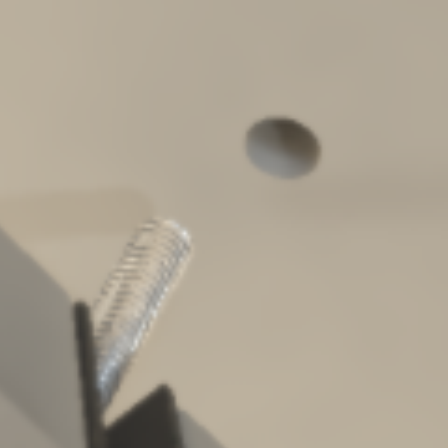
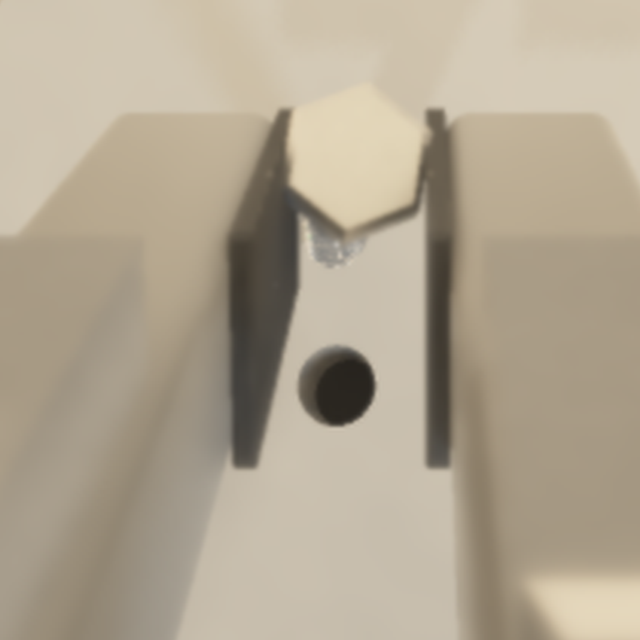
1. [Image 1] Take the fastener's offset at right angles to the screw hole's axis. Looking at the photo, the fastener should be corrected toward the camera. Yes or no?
Yes
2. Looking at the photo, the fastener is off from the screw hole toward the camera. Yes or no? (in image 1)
No
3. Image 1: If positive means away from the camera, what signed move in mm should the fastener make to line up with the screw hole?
-10.8 mm
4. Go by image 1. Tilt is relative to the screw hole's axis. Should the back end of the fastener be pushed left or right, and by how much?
Right, 5°
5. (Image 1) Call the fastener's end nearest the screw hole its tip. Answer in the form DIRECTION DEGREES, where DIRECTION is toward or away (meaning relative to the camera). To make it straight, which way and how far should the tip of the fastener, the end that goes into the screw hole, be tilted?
toward 4
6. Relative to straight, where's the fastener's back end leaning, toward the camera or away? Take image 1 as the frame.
It's leaning toward the camera.
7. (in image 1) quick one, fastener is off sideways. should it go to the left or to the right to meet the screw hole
to the right
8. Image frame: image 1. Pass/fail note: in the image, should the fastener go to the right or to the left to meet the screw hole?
To the right
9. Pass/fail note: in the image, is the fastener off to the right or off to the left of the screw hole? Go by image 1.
Off to the left
